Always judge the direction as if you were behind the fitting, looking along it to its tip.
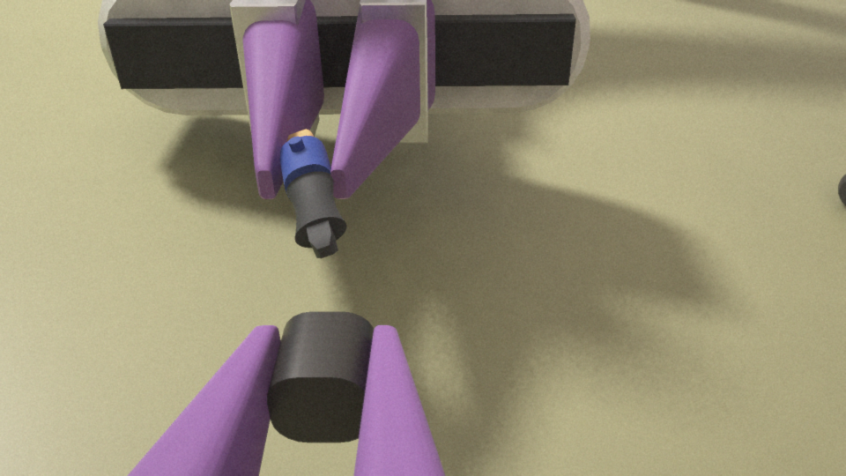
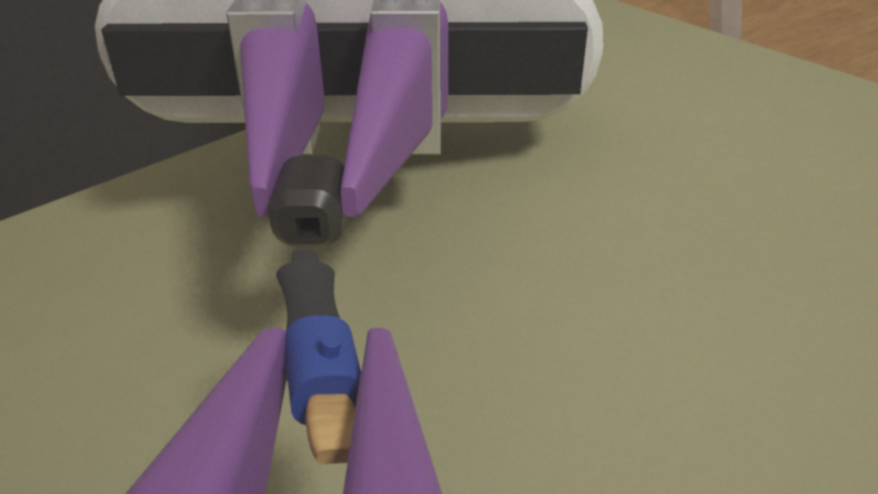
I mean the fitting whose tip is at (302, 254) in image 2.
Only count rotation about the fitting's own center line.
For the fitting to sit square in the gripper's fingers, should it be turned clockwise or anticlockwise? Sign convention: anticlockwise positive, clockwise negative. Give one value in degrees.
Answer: 13
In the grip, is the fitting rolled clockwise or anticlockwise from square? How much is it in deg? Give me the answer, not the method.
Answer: 13 deg clockwise
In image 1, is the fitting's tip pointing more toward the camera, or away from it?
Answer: Toward
